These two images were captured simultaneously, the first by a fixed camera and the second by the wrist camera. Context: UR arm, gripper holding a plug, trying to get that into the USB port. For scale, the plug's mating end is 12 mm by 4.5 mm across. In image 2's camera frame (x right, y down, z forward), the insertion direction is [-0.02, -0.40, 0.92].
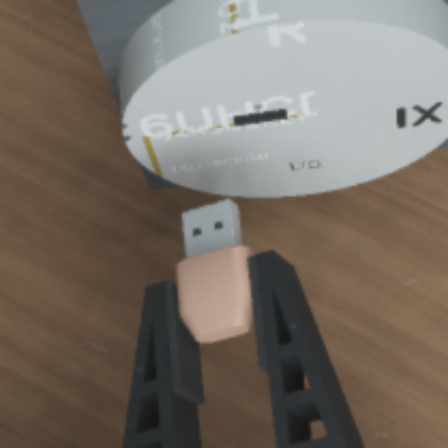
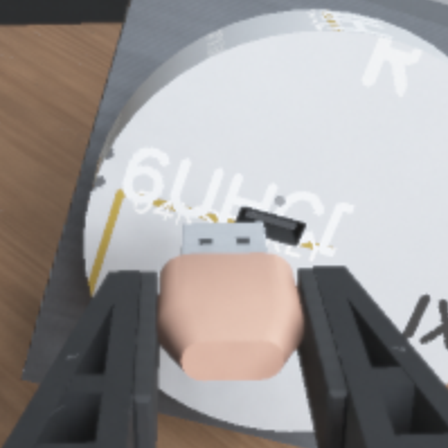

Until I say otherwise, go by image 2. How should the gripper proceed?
Turn the plug 18.6° clockwise, as seen from its back end. Shift the plug 8 mm to the right and 14 mm further from the camera. Then push it straight in.
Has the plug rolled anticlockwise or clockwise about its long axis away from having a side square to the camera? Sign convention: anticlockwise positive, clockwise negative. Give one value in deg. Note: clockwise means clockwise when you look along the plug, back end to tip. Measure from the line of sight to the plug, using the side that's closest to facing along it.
-4.0
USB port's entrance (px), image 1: (260, 117)
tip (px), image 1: (209, 209)
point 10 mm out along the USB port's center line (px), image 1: (265, 154)
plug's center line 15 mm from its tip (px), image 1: (216, 270)
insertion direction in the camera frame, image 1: [-0.14, -0.88, 0.46]
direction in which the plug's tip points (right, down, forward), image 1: [-0.14, -0.88, 0.45]
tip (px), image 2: (222, 235)
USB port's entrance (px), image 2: (269, 226)
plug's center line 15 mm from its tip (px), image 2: (227, 290)
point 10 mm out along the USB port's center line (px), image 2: (275, 253)
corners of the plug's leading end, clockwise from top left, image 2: (181, 222), (263, 221), (262, 247), (182, 249)
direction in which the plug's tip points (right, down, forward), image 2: [-0.01, -0.41, 0.91]
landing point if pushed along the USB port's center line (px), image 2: (215, 164)
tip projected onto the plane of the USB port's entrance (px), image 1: (199, 107)
